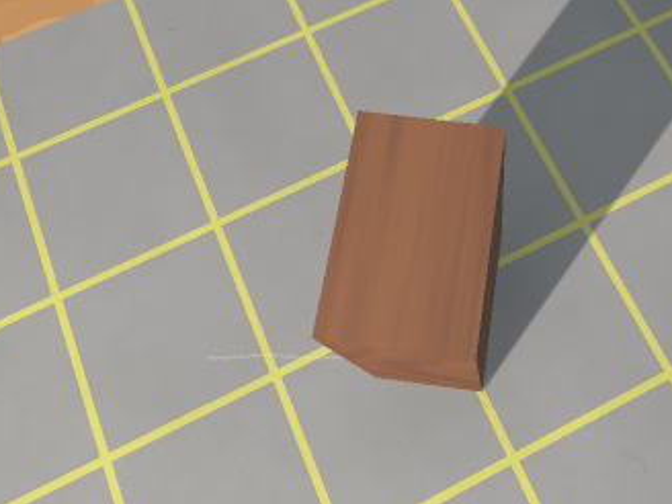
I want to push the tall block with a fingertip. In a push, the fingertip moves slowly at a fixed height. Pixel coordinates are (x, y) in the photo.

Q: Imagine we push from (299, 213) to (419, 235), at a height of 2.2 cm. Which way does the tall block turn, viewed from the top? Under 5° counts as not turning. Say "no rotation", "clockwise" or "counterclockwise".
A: clockwise

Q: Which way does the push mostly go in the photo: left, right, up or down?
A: right
